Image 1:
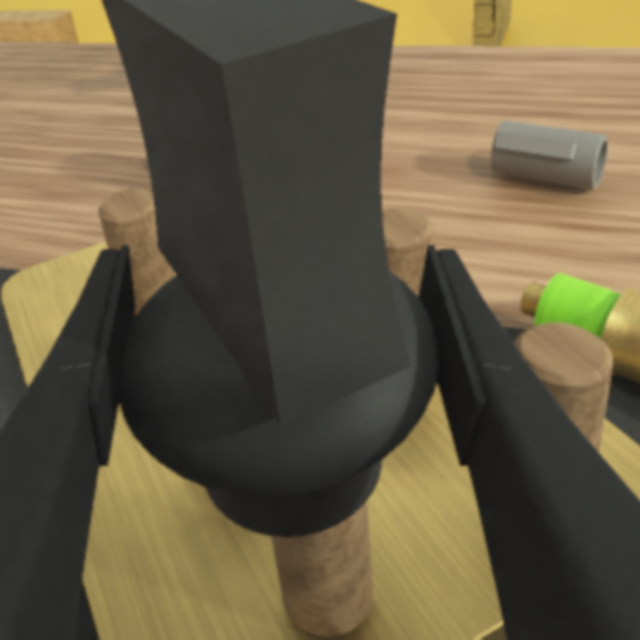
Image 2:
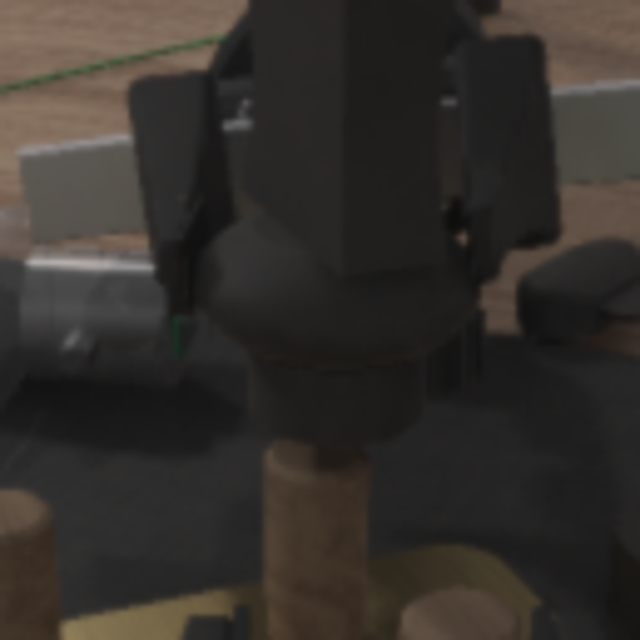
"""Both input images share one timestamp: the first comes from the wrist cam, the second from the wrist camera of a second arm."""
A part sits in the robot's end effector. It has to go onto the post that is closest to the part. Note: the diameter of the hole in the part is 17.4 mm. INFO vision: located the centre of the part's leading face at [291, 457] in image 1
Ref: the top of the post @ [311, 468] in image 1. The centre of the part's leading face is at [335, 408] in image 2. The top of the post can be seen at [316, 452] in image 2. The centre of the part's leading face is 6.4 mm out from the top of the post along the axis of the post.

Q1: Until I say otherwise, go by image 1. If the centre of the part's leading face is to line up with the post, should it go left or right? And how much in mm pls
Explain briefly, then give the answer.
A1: Lower end at [291, 457], post at [311, 468]
Gap along the axis ≈ 6.4 mm
Pushed straight on, it lands at [295, 485]
Its miss has a component of 18.8 px left
Scale that way ≈ 6.17 px/mm
Offset = 18.8 / 6.17 = 3.0 mm
So: right, 3.0 mm
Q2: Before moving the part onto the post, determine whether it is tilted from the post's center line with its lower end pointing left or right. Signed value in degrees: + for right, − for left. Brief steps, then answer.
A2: Lower end at [291, 457]
50 mm back along its center line: [247, 179]
If it were straight, that would be at [250, 178]
The difference has a component of 3.4 px left
At about 8.14 px/mm, that's 3.4 / 8.14 = 0.4 mm
Its top leans asin(0.4 / 50) = 0° that way
So: 0
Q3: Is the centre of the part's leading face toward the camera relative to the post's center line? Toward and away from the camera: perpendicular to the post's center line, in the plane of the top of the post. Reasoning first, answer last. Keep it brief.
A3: Image 1: lower end at [291, 457], post at [311, 468]
Image 2: lower end at [335, 408], post at [316, 452]
Let g be the gap along the axis, d the offset away from image 1's camera, and s the offset to the right in image 1
s ≈ -3.0 mm
In image 1 it looks 1.9 mm out along the axis: 0.64 g + 0.77 d + 0.01 s = 1.9
In image 2 it looks 7.0 mm out along the axis: 0.89 g - 0.45 d = 7.0
Solving: g = 6.4 mm, d = -2.8 mm
So: yes
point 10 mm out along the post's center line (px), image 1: [306, 425]
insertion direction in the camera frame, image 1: [0.13, 0.86, 0.50]
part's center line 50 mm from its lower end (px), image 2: [340, 107]
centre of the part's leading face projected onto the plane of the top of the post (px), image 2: [335, 444]
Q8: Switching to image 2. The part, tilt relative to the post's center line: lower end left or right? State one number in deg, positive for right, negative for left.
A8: 0
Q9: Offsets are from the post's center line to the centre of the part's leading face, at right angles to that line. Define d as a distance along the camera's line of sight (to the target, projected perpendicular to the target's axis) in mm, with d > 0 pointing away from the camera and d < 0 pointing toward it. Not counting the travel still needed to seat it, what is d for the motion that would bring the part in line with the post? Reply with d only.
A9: -2.9
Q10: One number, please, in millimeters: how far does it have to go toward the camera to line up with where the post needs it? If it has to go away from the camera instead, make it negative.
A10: +2.9 mm
